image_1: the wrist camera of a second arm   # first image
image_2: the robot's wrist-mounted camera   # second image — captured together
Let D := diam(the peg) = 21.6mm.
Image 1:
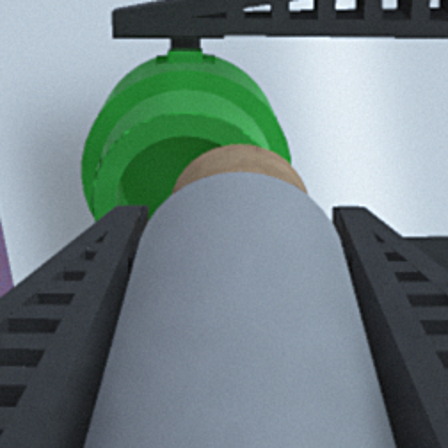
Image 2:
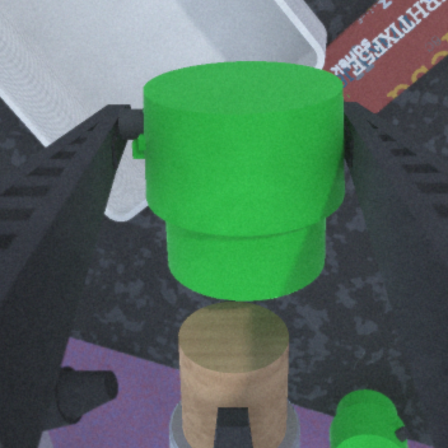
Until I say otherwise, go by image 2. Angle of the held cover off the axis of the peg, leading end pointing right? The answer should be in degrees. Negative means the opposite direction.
1
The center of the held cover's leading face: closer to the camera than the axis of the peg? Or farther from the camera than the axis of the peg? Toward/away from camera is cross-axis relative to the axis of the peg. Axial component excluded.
farther
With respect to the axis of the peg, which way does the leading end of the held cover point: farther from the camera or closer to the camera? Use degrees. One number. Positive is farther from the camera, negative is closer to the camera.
-2
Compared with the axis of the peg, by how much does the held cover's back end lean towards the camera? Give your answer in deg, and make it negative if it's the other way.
-2
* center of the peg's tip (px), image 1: (239, 212)
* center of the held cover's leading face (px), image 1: (186, 203)
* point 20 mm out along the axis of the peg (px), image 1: (240, 173)
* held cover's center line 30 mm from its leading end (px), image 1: (187, 150)
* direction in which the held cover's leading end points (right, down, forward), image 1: [0.02, 0.38, -0.92]
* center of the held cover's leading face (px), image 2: (246, 258)
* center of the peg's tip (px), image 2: (233, 334)
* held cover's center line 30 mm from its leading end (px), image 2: (243, 115)
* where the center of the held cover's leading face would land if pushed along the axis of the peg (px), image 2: (246, 306)
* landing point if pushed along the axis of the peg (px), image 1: (181, 229)
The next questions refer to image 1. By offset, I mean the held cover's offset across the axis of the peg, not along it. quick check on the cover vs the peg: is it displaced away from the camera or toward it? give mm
away from the camera, 3.5 mm
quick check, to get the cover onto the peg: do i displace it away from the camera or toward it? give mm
toward the camera, 3.5 mm
